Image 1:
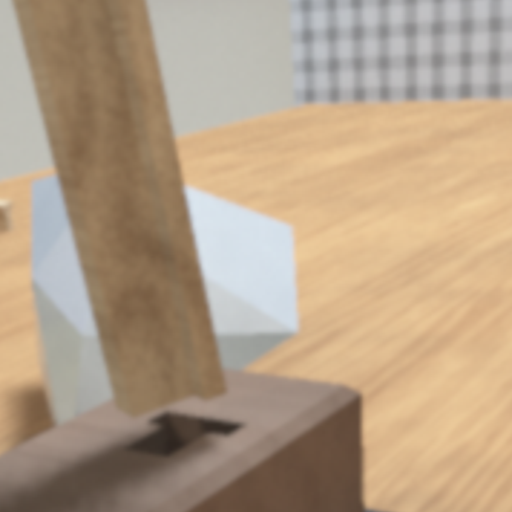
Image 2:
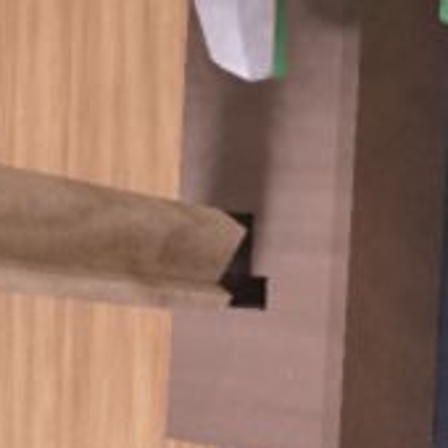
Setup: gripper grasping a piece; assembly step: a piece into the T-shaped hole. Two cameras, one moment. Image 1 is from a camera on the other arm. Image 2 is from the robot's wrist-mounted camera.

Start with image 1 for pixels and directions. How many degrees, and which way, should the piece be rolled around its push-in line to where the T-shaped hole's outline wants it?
28.5° counterclockwise.
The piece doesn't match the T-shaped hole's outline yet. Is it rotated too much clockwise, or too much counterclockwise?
It's rotated too much clockwise.
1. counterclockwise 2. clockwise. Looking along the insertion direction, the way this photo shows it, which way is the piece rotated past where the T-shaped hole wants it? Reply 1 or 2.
2
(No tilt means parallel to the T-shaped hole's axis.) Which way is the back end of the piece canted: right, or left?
It's canted left.
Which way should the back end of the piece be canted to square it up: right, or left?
It should be canted right.
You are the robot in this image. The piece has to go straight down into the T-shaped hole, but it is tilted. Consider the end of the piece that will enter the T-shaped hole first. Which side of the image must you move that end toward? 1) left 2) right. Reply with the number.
1
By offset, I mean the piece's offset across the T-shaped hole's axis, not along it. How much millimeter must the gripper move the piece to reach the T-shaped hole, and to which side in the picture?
0.8 mm to the right
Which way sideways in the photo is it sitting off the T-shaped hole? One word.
left
